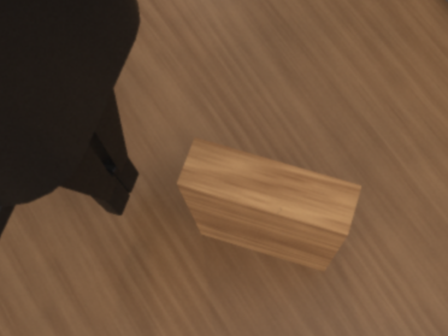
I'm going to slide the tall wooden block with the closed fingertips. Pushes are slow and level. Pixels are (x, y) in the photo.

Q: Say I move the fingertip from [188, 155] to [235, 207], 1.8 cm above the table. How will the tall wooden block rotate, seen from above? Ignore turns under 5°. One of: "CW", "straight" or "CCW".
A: CCW
